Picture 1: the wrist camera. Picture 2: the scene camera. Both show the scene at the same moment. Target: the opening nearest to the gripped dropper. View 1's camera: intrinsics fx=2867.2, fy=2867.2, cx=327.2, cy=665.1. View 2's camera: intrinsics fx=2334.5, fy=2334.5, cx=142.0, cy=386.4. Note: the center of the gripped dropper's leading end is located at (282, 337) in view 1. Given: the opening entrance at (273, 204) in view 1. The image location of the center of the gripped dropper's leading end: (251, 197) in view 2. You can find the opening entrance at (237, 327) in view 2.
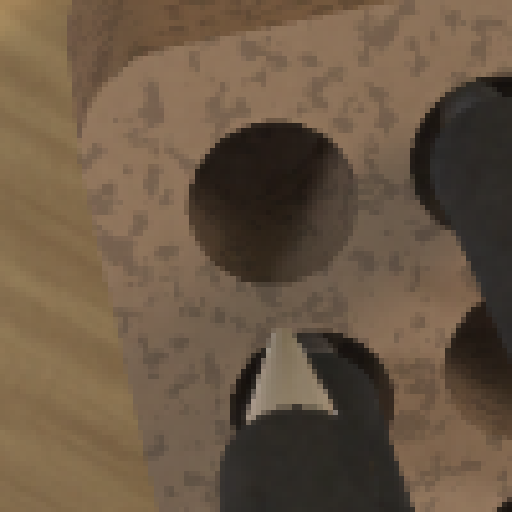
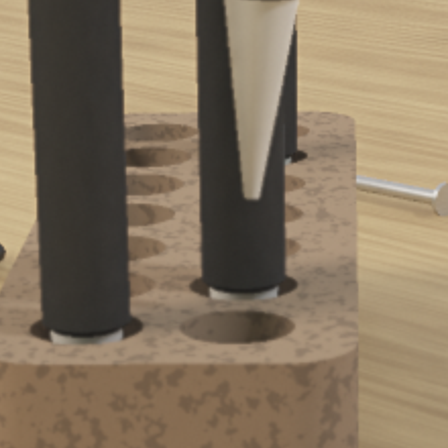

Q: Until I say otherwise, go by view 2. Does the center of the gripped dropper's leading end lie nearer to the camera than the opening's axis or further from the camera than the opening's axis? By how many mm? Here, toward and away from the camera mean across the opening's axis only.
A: further, 5 mm

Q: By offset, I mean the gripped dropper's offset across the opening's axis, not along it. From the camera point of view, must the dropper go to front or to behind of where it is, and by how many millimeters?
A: To front, 5 mm

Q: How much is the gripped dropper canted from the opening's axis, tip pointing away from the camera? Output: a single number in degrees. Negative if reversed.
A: +1

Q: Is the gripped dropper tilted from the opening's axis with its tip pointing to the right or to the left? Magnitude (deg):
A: left, 4°

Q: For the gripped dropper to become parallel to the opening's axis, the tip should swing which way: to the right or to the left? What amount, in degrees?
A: right, 4°
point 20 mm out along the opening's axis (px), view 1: (299, 291)
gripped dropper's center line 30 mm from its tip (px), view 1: (298, 500)
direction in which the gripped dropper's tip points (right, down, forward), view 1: [-0.05, -0.48, 0.87]
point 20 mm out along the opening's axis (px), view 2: (234, 168)
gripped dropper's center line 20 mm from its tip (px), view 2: (259, 36)
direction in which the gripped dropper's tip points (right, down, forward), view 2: [-0.03, 0.94, 0.33]
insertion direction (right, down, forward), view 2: [0.03, 0.95, 0.32]
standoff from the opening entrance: 15 mm
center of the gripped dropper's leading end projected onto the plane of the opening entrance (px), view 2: (253, 314)
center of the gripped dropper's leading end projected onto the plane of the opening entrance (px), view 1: (264, 268)
